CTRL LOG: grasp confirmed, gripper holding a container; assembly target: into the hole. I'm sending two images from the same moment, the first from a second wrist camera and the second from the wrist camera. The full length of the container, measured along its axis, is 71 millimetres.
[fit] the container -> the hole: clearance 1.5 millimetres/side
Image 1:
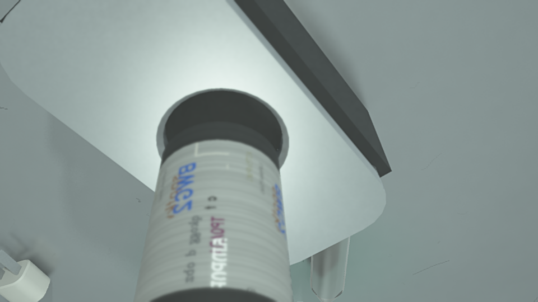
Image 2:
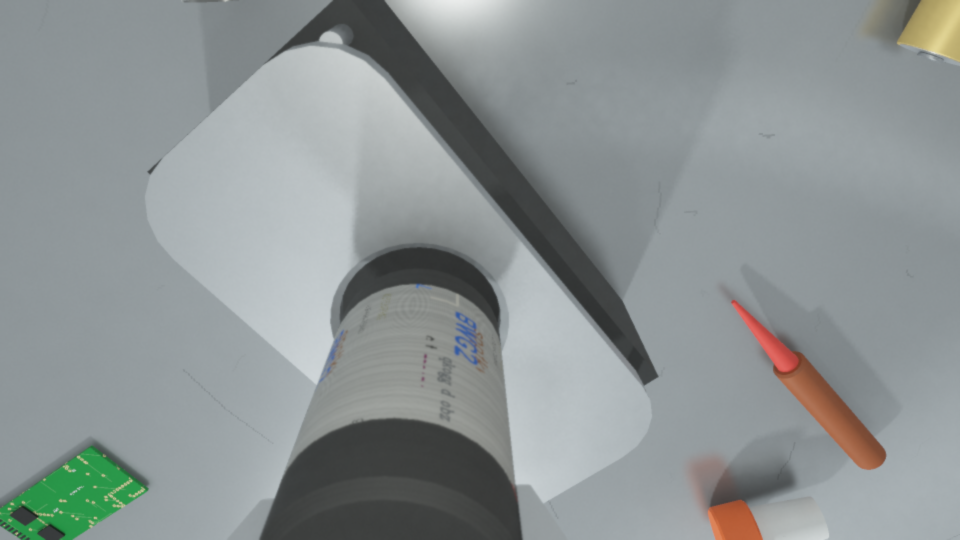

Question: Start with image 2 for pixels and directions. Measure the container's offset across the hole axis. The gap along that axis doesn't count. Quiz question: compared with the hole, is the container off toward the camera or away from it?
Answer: Toward it
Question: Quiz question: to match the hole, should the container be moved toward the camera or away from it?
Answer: Away from it
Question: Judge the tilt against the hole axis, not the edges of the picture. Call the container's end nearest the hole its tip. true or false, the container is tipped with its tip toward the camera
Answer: false
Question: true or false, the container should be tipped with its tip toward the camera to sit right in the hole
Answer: true
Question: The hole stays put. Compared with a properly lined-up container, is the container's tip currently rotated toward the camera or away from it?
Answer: The tip is rotated 3° away from the camera.
